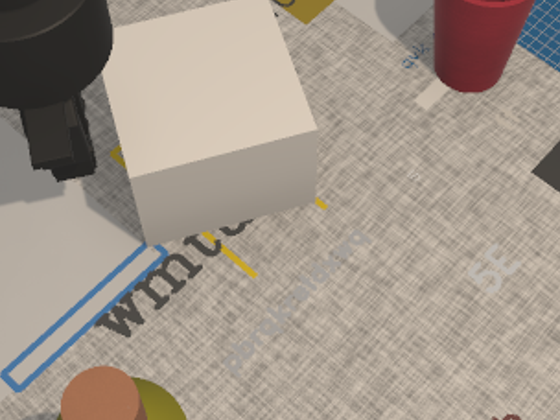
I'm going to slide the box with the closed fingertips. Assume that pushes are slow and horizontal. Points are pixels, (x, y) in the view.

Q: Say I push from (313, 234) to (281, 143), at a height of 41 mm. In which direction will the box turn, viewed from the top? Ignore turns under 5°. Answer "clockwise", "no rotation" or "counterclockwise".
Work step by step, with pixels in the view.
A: In the view, it goes mostly up.
The center of mass is at (206, 120).
The push's line passes right of the center of mass.
Pushing up, right of the center of mass, turns it counterclockwise.
Answer: counterclockwise
